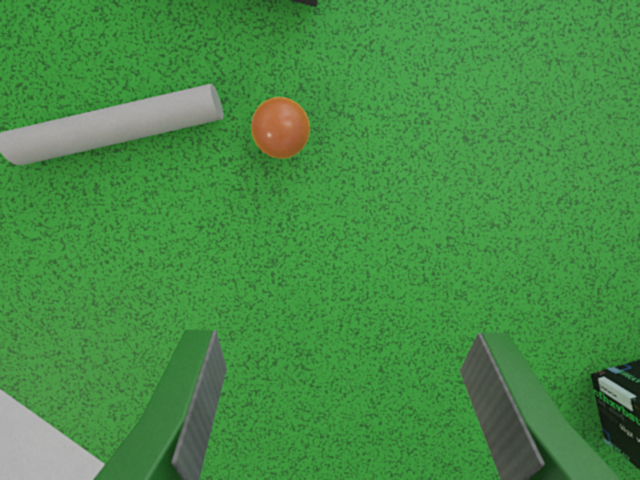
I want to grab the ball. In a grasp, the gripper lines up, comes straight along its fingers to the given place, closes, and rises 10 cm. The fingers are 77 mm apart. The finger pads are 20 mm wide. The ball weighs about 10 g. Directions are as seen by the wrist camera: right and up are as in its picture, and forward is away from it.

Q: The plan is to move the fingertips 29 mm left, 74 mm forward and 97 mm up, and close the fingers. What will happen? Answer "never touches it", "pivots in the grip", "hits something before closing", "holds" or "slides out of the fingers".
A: holds

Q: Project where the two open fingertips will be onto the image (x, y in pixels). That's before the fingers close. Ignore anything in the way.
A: (209, 123) and (352, 126)

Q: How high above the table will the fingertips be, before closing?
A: 21 mm
